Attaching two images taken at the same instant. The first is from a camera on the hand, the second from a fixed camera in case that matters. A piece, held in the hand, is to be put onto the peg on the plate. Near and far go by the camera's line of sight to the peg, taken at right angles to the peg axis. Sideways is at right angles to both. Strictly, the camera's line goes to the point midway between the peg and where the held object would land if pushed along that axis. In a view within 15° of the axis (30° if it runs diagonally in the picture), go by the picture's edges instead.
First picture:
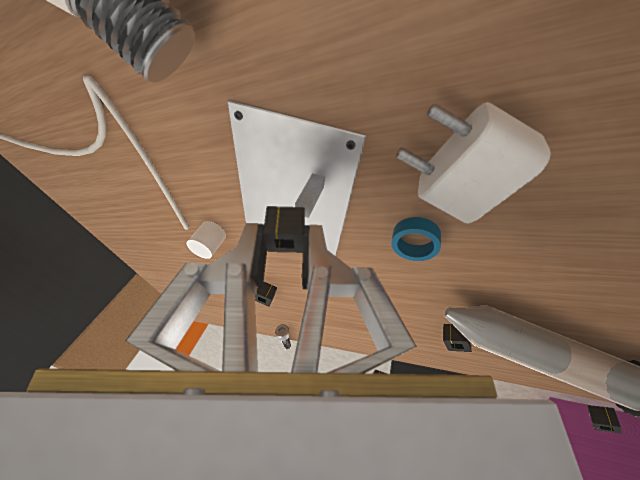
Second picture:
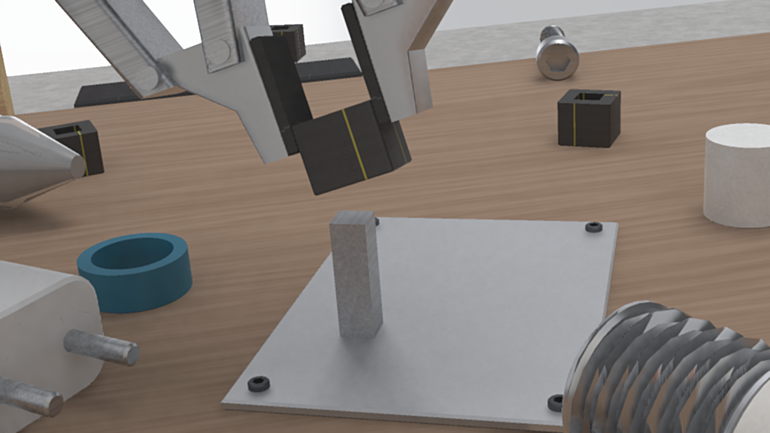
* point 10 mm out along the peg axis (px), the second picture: (347, 168)

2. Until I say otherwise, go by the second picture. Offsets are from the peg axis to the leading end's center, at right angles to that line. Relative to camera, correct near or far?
Far

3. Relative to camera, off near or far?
Near
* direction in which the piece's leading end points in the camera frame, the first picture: [0.01, -0.87, 0.49]
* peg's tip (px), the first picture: (302, 210)
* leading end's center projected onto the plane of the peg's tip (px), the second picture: (368, 222)
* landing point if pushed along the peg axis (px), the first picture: (294, 204)
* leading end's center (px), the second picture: (364, 178)
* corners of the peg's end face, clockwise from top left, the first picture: (295, 202), (309, 207), (308, 218), (294, 213)
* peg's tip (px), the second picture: (351, 217)

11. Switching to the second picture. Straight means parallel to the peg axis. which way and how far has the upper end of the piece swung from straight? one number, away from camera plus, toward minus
+16°

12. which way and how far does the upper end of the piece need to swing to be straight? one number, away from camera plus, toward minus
-16°
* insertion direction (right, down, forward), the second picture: [0.07, 0.93, 0.35]
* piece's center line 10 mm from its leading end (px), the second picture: (347, 127)

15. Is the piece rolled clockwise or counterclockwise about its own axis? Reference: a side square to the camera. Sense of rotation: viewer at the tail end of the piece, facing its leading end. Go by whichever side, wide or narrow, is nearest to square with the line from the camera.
clockwise
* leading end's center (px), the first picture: (286, 216)

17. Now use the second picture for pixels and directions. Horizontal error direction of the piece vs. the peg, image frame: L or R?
R
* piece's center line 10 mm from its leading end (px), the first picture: (285, 236)
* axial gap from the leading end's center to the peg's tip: 9.0 mm
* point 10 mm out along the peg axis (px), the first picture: (294, 225)
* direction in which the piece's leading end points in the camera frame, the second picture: [0.32, 0.94, 0.09]

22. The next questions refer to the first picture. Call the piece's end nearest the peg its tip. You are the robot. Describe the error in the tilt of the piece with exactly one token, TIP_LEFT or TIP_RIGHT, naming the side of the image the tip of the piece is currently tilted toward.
TIP_LEFT
